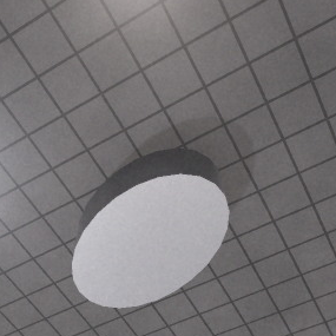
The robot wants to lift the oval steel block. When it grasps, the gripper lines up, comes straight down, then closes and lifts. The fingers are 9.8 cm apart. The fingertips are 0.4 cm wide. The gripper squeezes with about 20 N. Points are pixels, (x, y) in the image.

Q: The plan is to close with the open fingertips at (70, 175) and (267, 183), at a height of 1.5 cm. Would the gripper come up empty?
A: Yes.
